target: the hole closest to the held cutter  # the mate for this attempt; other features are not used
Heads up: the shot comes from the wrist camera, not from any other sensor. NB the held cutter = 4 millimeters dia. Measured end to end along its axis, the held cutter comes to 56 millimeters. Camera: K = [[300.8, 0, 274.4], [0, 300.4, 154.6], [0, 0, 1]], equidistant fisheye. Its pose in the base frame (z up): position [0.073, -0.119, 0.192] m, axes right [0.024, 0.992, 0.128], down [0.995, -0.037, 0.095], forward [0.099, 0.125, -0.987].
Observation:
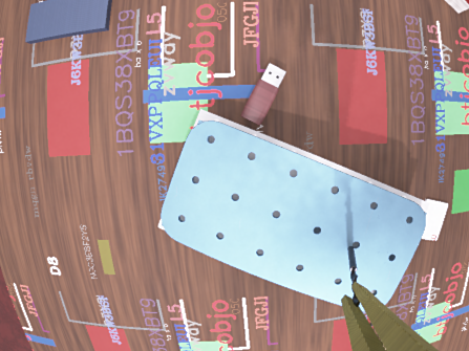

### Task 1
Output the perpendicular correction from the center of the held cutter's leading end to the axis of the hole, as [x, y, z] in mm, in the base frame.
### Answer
[-2.1, 3.3, 0.4]

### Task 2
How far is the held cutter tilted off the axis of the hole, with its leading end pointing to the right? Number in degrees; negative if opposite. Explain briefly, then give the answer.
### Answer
Leading end at [350, 248]
50 mm back along its center line: [356, 297]
If it were straight, that would be at [372, 284]
The difference has a component of 13.9 px to the left
At about 2.16 px/mm, that's 13.9 / 2.16 = 6.4 mm
Its back end leans asin(6.4 / 50) = 7° that way, so its leading end points to the right
=> 7

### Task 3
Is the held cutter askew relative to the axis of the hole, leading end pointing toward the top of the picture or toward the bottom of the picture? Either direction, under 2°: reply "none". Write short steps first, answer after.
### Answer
Leading end at [350, 248]
50 mm back along its center line: [356, 297]
If it were straight, that would be at [372, 284]
The difference has a component of 12.3 px toward the bottom of the picture
At about 1.95 px/mm, that's 12.3 / 1.95 = 6.3 mm
Its back end leans asin(6.3 / 50) = 7° that way, so its leading end points toward the top of the picture
=> up

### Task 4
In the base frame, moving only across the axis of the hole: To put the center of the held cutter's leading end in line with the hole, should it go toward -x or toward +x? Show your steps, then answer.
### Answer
Move to the right ≈ 3.3 mm, along [0.02, 0.98, 0.17]
Move toward the bottom of the picture ≈ -2.1 mm, along [1.00, -0.03, 0.07]
x: 3.3 × 0.02 + -2.1 × 1.0 = -2.0 mm
=> -x

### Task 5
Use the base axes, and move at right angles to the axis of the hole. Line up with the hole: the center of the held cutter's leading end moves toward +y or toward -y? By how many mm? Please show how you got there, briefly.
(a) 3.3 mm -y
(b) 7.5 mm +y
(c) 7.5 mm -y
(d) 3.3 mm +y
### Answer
Move to the right ≈ 3.3 mm, along [0.02, 0.98, 0.17]
Move toward the bottom of the picture ≈ -2.1 mm, along [1.00, -0.03, 0.07]
y: 3.3 × 0.98 + -2.1 × -0.03 = 3.3 mm
=> d

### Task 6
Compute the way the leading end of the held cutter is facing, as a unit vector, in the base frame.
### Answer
[-0.05, 0.30, -0.95]

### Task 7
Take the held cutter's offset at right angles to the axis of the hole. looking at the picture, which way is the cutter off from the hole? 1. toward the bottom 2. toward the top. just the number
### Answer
1

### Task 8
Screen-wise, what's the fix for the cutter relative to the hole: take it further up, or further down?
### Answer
Take it further up on the screen.
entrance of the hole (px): [356, 245]
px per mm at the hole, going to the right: 1.6
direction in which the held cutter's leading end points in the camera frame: [0.17, -0.15, 0.97]
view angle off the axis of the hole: 23°
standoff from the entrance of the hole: 0.4 mm
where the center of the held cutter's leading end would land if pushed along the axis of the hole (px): [350, 248]
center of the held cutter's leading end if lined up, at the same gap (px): [356, 245]
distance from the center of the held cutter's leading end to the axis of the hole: 3.9 mm
